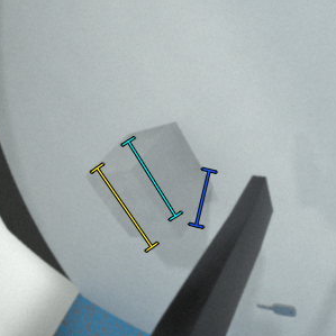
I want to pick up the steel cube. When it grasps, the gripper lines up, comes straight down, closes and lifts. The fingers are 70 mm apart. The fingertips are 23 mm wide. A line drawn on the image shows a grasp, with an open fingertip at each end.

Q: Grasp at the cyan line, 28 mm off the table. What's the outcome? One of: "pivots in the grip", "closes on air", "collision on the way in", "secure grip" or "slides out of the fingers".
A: secure grip
